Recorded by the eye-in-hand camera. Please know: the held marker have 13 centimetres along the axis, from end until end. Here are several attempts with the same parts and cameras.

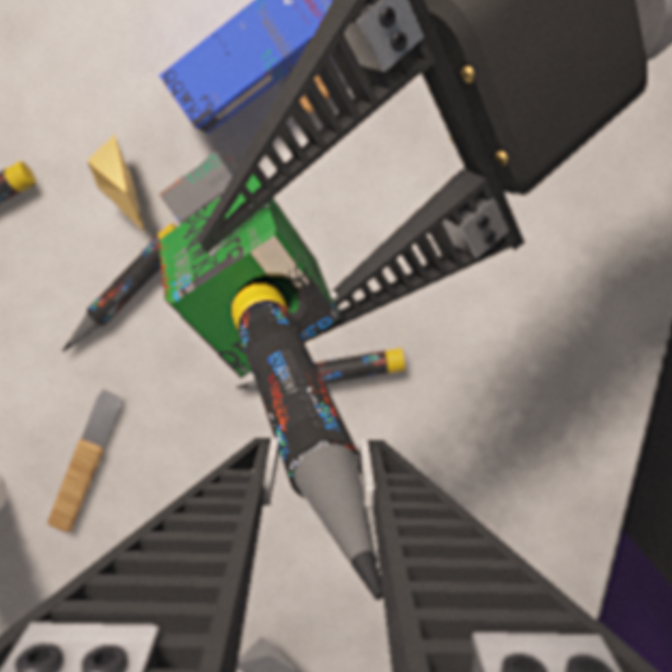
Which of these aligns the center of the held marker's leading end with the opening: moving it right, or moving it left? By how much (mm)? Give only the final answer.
Right, 4.6 mm

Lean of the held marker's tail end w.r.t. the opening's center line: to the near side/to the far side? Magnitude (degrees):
Near side, 9°

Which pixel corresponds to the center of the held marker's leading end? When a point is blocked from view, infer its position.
[257, 308]

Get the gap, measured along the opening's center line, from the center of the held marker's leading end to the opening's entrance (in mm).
1.7 mm

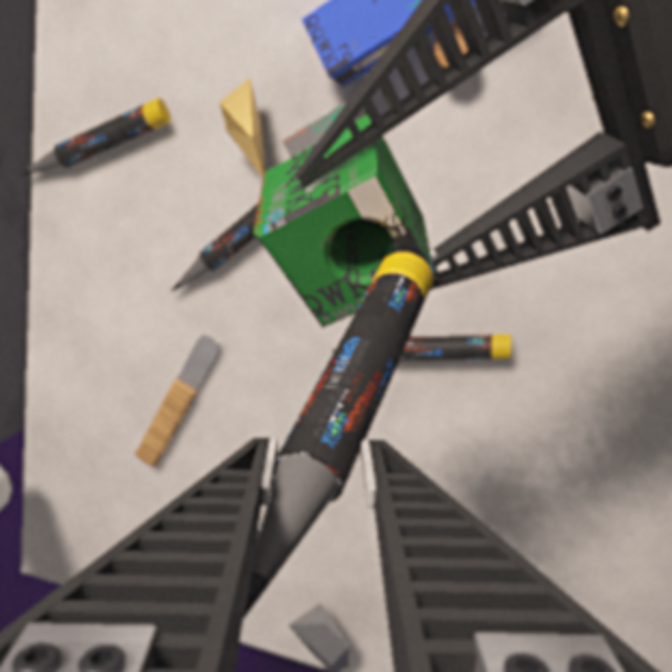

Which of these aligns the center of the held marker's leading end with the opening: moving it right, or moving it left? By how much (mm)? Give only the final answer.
Left, 13.7 mm

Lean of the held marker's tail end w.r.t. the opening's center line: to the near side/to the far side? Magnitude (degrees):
Near side, 3°

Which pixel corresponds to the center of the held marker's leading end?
[406, 275]

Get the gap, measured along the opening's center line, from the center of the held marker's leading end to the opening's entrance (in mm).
5.6 mm
